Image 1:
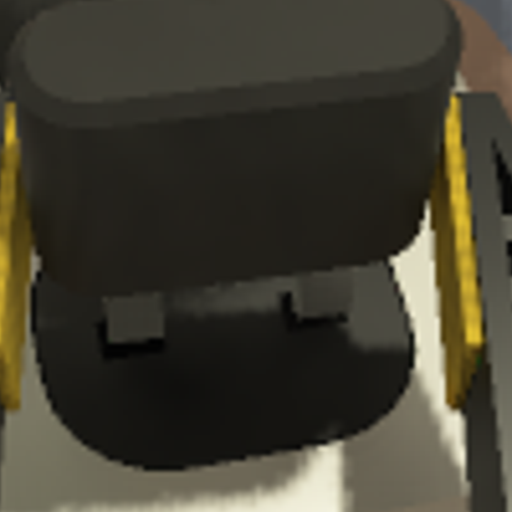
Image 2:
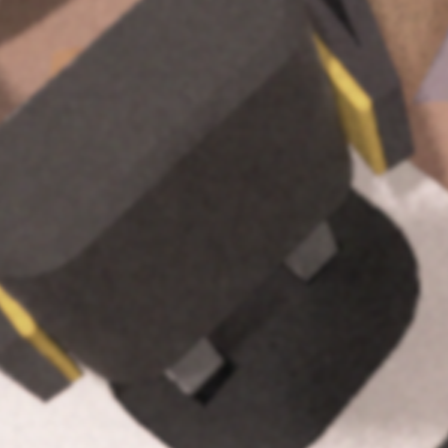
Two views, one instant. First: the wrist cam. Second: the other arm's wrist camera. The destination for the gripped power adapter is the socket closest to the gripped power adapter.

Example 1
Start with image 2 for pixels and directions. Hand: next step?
Tilt the gripped power adapter's tail end 3° toward the bottom of the picture, pivoting on its tip. Turn it 4° anticlockwise, as seen from its tail end. Then slide it straight in.
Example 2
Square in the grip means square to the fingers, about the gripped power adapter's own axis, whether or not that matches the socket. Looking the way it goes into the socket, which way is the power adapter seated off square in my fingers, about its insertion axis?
Counterclockwise
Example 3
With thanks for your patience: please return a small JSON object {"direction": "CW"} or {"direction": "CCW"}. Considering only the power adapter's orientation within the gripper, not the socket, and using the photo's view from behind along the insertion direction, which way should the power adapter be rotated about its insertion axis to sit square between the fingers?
{"direction": "CW"}
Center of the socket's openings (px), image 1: [222, 322]
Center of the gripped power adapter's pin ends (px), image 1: [227, 315]
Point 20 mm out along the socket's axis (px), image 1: [236, 225]
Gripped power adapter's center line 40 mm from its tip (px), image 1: [235, 100]
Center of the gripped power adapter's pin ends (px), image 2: [255, 313]
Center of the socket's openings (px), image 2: [260, 314]
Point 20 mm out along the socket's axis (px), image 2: [212, 253]
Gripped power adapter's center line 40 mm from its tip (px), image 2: [154, 152]
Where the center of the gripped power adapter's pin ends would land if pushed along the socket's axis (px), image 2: [257, 317]
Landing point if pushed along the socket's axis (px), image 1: [226, 321]
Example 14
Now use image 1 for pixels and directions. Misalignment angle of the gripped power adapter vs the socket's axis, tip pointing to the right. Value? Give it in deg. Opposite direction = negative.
3
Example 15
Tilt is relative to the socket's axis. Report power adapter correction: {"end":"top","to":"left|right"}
{"end":"top","to":"right"}
